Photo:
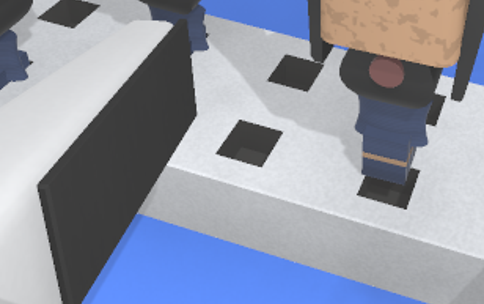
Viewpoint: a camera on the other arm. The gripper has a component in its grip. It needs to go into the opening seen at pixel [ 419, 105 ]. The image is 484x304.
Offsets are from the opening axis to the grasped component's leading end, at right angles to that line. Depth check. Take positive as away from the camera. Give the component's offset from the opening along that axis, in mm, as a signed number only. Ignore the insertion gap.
-17.6
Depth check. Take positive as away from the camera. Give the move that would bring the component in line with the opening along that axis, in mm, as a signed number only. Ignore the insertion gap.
+17.6
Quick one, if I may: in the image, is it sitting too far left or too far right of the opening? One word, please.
left
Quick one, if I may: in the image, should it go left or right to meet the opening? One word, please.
right
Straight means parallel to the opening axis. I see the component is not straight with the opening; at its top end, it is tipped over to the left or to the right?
It is tipped to the left.
